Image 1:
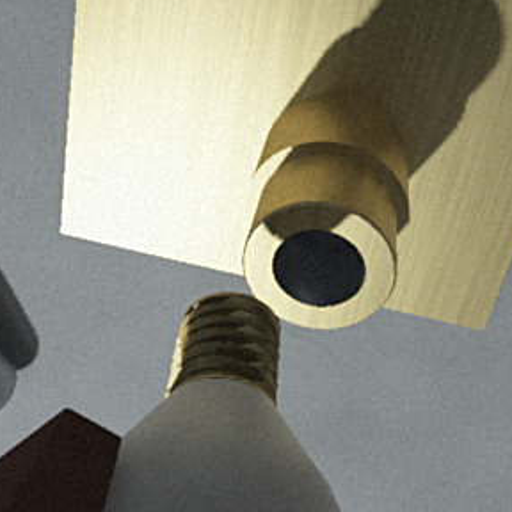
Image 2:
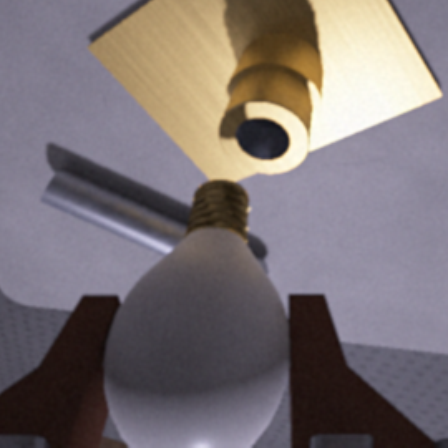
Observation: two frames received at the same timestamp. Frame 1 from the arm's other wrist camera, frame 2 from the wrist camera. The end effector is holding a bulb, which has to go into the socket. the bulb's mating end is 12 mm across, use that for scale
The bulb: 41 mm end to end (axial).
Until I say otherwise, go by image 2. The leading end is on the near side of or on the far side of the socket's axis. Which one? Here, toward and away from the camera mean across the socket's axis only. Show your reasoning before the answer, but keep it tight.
Image 2: leading end at [221, 197], socket at [263, 139]
Image 1: leading end at [231, 324], socket at [318, 269]
Let g be the gap along the axis, d the offset away from image 2's camera, and s the offset to the right in image 2
s ≈ -4.9 mm
In image 2 it looks 13.6 mm out along the axis: 0.66 g + 0.75 d + 0.03 s = 13.6
In image 1 it looks -9.3 mm across the axis (right is positive): -0.81 d + 0.59 s = -9.3
Solving: g = 11.8 mm, d = 7.9 mm
Final answer: Far side
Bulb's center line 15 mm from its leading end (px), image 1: [216, 443]
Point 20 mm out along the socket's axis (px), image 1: [301, 387]
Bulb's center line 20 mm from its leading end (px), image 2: [208, 293]
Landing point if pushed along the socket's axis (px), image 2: [235, 158]
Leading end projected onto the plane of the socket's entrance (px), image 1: [249, 262]
